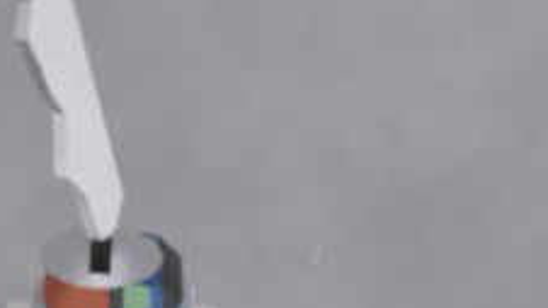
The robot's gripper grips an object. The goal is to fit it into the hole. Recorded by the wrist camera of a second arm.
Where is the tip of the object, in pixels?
(102, 233)
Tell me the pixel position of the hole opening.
(100, 255)
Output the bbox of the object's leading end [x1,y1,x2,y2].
[89, 227, 114, 239]
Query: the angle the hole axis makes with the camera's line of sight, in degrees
60.2
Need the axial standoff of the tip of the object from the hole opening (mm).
1.2
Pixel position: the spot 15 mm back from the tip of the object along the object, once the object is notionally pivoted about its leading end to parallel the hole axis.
(105, 112)
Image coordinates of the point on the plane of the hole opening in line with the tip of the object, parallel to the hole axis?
(101, 242)
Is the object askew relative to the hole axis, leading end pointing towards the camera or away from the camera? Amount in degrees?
0.8° towards
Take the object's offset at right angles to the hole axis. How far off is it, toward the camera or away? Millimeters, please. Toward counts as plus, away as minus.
-3.0 mm
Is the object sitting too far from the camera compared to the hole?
Yes
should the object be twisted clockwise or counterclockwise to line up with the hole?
counterclockwise
